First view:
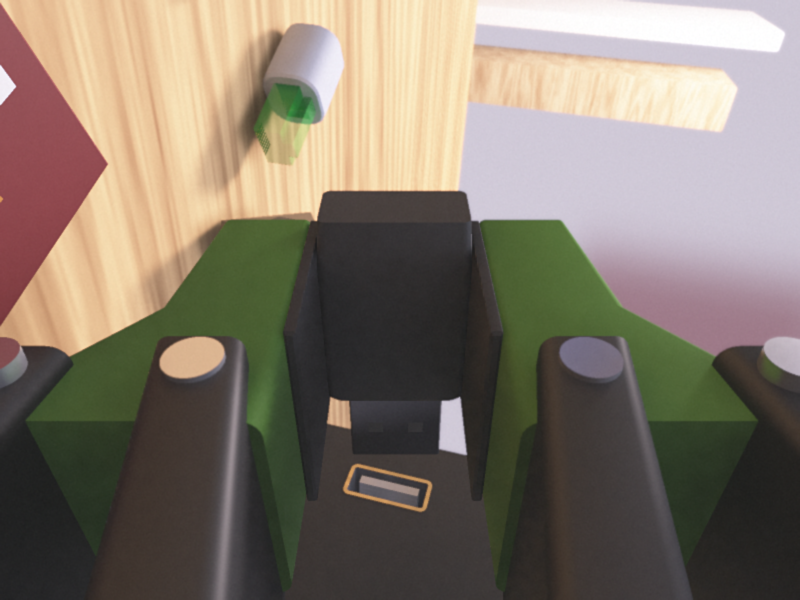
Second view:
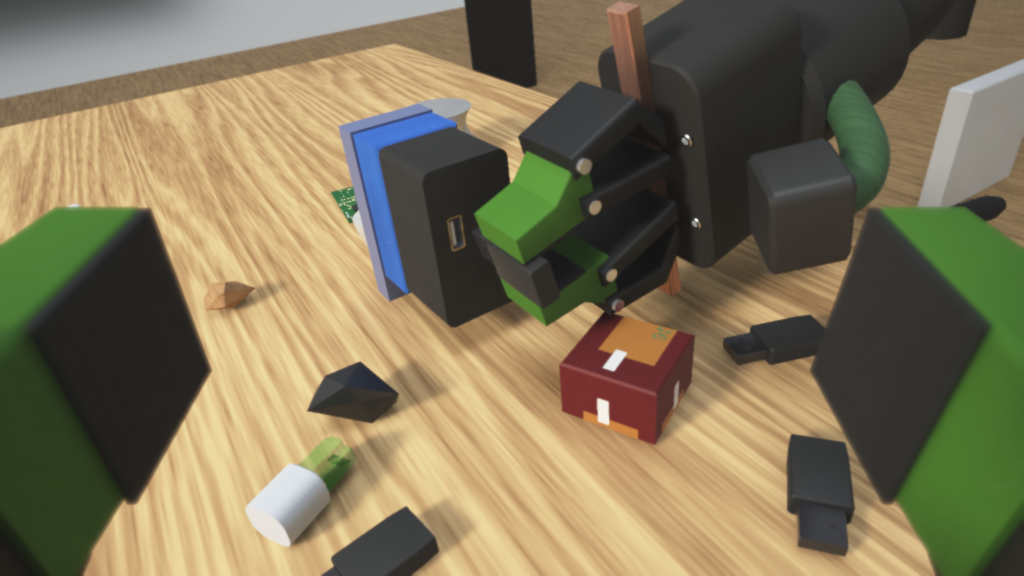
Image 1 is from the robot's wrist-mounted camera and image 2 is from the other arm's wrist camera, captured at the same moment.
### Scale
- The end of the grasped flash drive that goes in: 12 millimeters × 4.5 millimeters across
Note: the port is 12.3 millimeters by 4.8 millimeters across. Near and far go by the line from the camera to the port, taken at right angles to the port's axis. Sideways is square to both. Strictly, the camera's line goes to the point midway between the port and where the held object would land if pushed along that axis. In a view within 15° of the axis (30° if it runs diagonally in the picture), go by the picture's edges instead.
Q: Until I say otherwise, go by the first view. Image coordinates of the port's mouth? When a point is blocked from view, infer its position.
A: [387, 487]
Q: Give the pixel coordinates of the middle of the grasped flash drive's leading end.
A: [395, 442]
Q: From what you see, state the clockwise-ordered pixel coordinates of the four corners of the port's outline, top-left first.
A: [355, 466], [428, 484], [422, 509], [346, 490]
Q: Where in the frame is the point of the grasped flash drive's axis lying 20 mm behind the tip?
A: [395, 332]
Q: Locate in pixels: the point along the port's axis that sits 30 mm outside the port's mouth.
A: [393, 342]
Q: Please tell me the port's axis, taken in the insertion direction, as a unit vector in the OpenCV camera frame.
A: [-0.03, 0.80, 0.59]
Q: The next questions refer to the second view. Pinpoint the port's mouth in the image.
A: [456, 233]
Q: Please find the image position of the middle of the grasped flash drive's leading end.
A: [482, 240]
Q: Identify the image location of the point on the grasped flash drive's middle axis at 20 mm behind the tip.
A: [514, 263]
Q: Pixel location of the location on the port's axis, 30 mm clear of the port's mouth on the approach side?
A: [501, 263]
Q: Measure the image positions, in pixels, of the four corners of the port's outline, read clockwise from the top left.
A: [448, 220], [459, 216], [464, 245], [453, 250]
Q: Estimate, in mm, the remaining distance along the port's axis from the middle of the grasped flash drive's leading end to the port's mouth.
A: 13.9 mm
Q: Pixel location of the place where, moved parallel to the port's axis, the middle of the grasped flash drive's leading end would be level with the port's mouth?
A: [461, 227]
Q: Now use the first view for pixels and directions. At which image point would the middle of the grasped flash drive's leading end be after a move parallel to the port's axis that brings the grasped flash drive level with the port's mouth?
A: [393, 502]
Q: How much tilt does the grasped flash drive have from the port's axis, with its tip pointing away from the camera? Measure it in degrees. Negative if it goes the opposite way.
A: -0.5
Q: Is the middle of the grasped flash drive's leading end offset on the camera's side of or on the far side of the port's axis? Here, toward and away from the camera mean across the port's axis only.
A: camera's side
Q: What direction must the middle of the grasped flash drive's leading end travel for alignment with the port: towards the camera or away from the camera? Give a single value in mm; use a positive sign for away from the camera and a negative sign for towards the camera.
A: 2.8
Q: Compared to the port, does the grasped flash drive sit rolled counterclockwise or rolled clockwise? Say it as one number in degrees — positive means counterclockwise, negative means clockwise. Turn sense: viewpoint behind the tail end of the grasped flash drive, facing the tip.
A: 14.6
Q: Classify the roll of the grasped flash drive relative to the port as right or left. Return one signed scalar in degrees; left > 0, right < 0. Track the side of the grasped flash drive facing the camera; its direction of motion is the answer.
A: -14.6
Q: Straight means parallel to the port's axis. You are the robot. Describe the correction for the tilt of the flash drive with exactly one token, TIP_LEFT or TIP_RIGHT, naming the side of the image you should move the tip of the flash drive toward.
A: TIP_LEFT
